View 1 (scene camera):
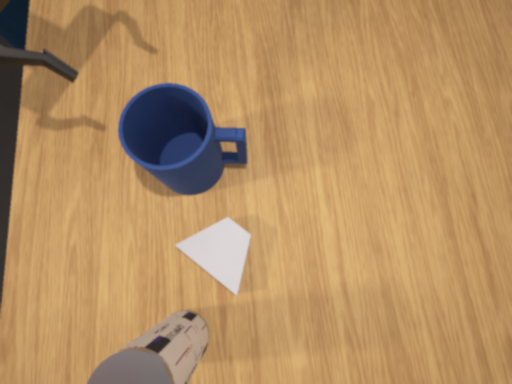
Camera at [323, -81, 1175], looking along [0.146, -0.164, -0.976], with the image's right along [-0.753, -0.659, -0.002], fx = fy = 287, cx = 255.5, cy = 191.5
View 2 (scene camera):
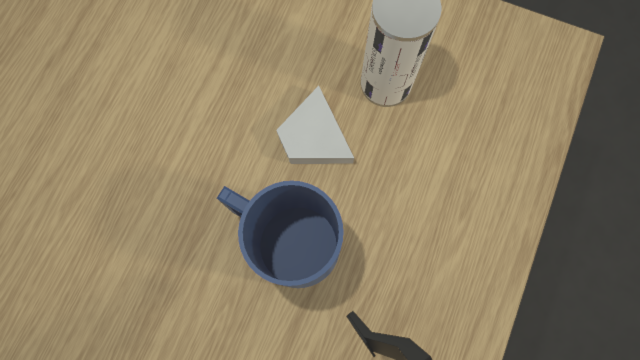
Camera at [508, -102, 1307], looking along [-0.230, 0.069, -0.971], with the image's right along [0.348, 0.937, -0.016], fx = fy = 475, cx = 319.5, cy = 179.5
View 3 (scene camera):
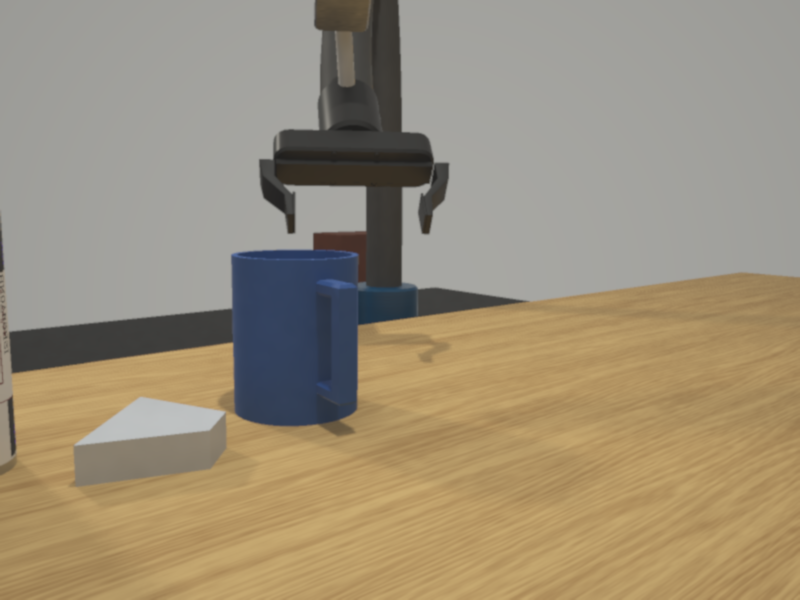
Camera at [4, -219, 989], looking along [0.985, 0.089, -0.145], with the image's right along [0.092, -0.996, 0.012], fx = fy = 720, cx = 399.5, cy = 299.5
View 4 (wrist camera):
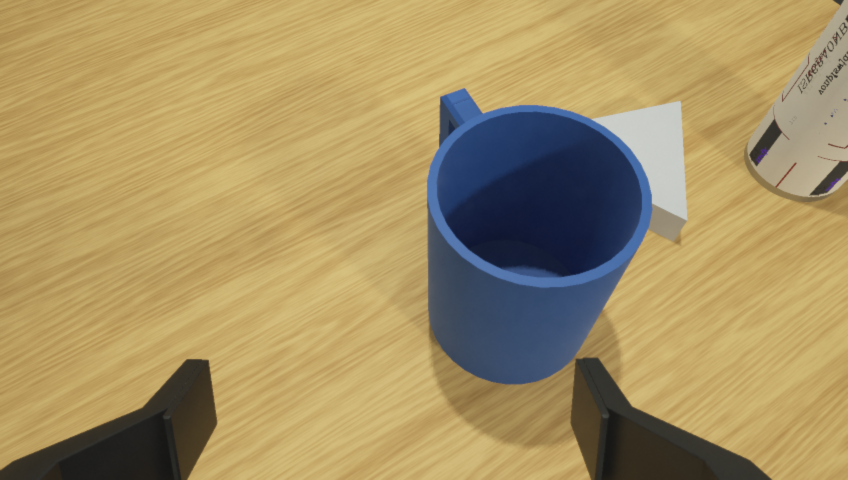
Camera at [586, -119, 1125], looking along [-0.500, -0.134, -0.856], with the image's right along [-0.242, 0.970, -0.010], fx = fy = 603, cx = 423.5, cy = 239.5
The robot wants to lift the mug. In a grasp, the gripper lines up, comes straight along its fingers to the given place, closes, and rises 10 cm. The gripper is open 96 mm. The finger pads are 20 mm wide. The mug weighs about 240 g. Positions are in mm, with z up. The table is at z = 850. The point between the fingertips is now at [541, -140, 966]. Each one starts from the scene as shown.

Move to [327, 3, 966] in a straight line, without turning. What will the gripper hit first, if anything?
The can

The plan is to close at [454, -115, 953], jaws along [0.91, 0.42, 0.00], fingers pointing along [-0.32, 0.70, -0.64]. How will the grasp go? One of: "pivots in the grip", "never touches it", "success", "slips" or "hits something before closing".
success
